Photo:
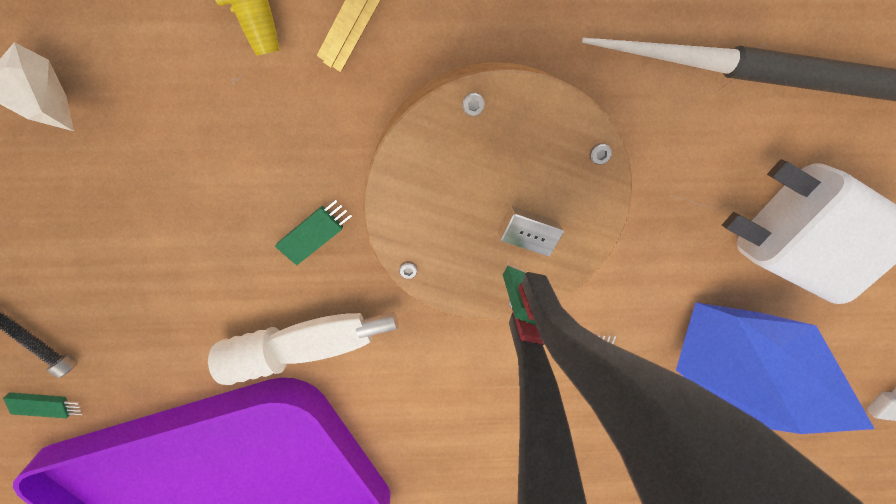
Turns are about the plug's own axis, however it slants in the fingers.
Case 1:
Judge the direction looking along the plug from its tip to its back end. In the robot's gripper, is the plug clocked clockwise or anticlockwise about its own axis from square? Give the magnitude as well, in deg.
11.7 degrees anticlockwise
